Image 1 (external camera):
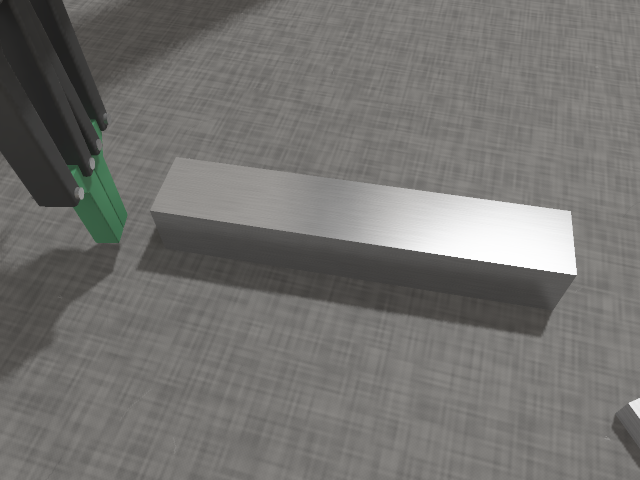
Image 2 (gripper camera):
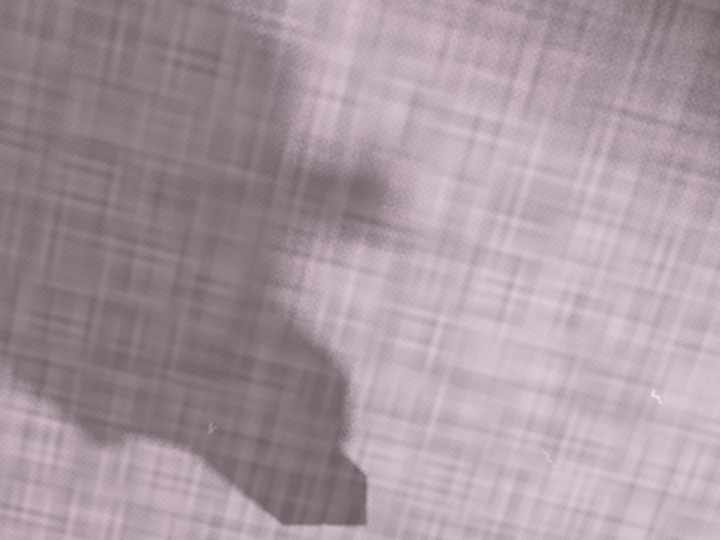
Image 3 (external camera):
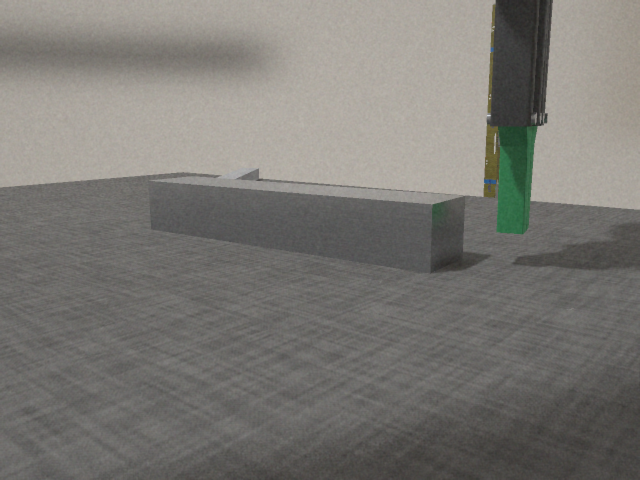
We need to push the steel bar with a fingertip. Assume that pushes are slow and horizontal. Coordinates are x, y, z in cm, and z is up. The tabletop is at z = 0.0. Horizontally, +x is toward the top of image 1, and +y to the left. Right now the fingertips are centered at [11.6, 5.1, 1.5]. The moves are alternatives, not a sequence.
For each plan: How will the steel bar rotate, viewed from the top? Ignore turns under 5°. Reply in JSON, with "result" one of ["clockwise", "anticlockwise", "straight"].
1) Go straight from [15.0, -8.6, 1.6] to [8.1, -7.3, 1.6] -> {"result": "clockwise"}
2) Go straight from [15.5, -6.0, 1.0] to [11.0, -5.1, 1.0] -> {"result": "anticlockwise"}
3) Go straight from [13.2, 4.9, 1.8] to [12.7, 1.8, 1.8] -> {"result": "straight"}
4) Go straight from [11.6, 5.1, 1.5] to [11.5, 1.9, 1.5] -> {"result": "straight"}
